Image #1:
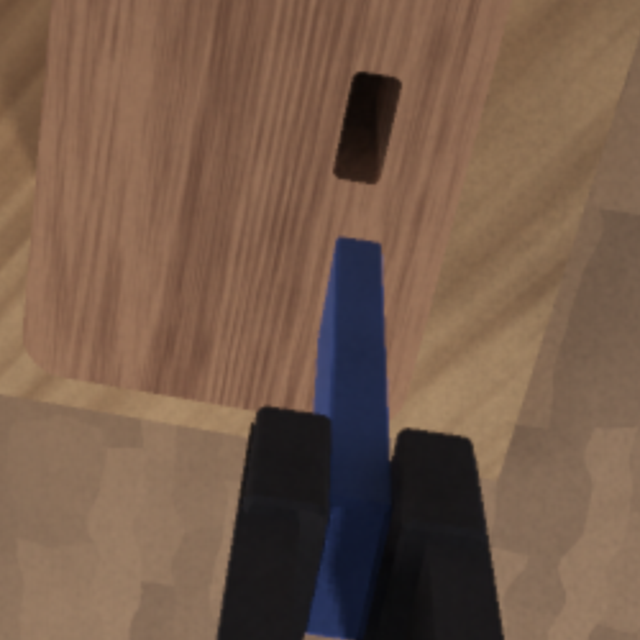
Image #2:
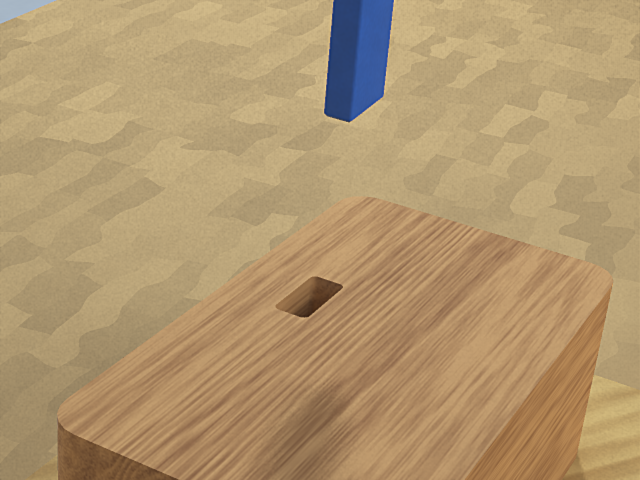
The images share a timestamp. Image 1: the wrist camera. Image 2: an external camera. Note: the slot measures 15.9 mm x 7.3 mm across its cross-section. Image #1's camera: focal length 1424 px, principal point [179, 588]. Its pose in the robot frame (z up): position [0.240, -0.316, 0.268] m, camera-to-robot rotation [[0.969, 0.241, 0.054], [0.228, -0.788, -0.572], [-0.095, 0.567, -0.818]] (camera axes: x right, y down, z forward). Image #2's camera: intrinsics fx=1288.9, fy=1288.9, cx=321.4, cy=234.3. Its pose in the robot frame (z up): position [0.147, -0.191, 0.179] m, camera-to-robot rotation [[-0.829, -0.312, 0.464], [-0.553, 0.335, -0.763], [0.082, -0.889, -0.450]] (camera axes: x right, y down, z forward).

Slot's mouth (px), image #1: [366, 129]
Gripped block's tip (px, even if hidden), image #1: [349, 291]
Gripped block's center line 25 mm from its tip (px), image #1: [348, 367]
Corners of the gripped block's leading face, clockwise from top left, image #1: [341, 239], [376, 245], [357, 341], [323, 335]
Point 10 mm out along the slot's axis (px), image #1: [367, 150]
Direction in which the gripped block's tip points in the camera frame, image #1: [0.11, -0.53, 0.84]
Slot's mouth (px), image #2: [309, 296]
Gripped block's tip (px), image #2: [353, 107]
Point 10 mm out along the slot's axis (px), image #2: [313, 250]
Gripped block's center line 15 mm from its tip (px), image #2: [361, 32]
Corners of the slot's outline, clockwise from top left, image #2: [272, 307], [313, 275], [345, 285], [306, 319]
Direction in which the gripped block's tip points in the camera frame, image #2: [-0.08, 0.87, 0.49]
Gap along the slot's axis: 36.2 mm
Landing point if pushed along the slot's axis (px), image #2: [337, 276]
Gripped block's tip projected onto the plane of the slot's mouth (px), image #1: [348, 196]
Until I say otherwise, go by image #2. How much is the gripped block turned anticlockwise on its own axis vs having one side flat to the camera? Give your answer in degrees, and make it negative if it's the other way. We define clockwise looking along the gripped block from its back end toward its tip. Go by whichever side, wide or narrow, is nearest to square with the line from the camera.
-24
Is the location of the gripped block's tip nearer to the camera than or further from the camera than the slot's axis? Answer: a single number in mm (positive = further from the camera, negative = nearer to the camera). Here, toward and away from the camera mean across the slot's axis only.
9.1
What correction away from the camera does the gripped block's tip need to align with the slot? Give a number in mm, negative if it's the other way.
-9.1
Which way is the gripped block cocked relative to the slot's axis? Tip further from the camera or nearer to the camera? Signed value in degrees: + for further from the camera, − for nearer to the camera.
3
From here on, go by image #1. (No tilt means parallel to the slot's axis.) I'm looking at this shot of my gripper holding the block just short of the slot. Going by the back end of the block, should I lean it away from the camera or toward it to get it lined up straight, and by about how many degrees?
Away from the camera, 3°
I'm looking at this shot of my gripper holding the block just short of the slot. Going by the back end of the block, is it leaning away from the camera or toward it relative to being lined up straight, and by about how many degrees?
Toward the camera, 3°
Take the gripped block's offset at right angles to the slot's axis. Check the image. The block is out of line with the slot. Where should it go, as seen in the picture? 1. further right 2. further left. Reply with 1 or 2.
1
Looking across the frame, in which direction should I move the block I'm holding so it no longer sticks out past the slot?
To the right.
